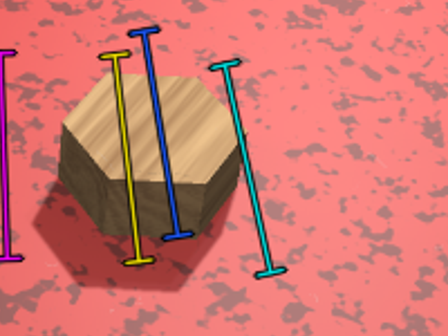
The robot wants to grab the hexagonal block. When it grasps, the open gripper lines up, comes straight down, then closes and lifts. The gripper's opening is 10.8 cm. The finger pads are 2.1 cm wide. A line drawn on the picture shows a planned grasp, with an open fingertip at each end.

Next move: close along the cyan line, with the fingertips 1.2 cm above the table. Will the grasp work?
No.
